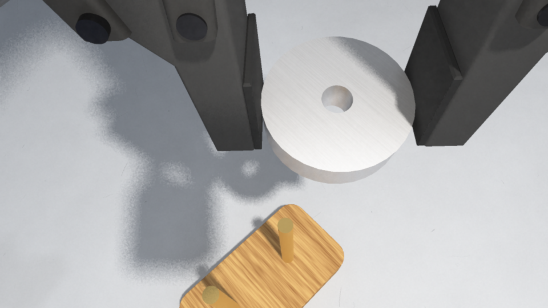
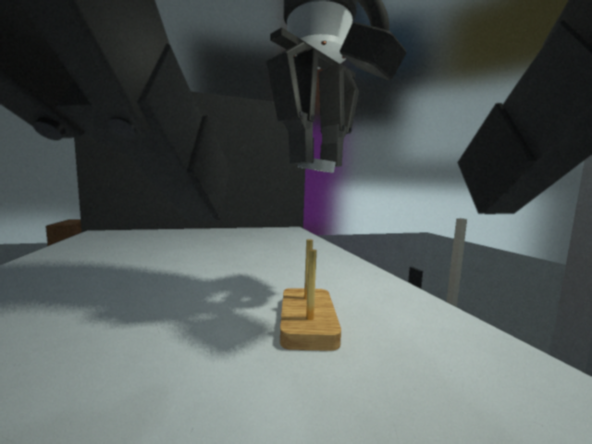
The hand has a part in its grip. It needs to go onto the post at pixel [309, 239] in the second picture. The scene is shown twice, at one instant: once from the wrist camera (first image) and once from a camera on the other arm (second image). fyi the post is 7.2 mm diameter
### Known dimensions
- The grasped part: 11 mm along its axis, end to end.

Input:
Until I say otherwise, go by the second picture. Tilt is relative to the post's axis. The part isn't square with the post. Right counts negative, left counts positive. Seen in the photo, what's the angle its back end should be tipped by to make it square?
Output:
7.4°
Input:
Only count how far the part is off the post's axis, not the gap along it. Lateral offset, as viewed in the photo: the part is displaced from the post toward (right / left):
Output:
Right
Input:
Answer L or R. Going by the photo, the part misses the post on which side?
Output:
R
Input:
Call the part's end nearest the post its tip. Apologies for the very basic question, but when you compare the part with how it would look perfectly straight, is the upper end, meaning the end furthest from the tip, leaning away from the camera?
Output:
No
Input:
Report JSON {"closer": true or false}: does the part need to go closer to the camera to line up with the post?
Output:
{"closer": true}
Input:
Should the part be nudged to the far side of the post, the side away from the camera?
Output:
No
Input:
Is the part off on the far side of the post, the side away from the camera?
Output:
Yes
